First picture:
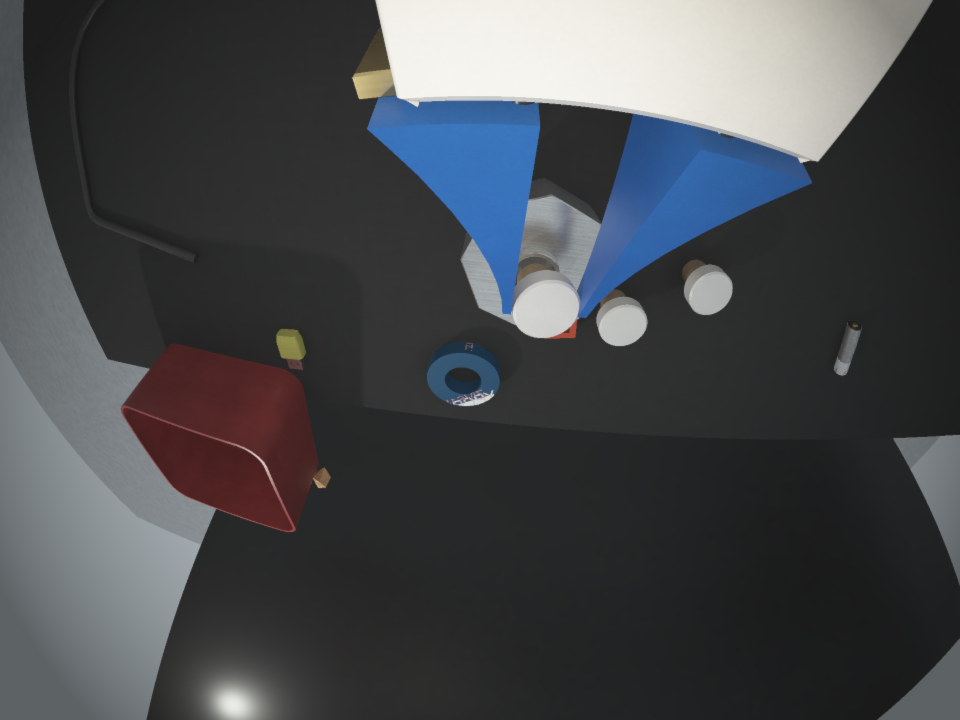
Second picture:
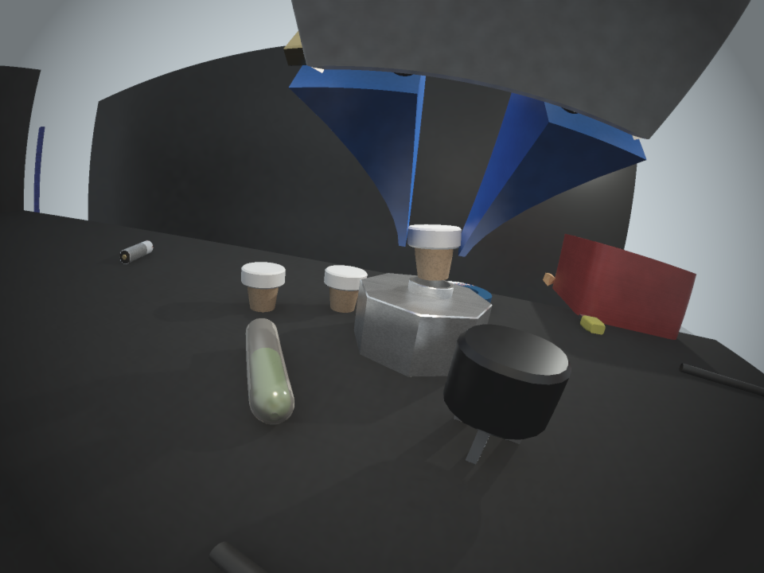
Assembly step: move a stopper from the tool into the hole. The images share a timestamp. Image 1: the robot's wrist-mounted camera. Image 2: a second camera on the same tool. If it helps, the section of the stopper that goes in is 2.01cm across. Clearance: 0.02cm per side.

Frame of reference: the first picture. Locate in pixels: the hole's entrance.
[534, 276]

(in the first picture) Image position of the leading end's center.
[534, 279]

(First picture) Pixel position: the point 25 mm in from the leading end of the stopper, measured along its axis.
[546, 309]

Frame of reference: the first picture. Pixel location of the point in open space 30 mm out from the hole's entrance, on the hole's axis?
[539, 312]

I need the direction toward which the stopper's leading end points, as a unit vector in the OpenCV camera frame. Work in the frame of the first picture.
[-0.08, -0.64, 0.77]

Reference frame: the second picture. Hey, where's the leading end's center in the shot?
[433, 276]

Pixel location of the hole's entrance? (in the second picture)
[431, 281]

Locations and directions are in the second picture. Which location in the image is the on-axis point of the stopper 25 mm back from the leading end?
[434, 230]

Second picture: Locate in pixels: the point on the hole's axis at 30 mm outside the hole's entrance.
[441, 226]

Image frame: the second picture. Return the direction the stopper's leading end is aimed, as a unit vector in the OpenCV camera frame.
[0.00, 0.97, 0.26]

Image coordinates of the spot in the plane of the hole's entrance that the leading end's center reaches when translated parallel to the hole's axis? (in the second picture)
[432, 281]

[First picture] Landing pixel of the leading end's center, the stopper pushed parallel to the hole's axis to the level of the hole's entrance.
[533, 276]

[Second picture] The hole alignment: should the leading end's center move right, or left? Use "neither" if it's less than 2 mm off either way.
neither

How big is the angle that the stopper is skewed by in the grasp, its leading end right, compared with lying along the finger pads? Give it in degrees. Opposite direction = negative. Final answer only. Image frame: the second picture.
8

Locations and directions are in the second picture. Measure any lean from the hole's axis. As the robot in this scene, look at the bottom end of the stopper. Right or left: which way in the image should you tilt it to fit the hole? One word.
left

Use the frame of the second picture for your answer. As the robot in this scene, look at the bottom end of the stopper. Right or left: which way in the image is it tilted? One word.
right
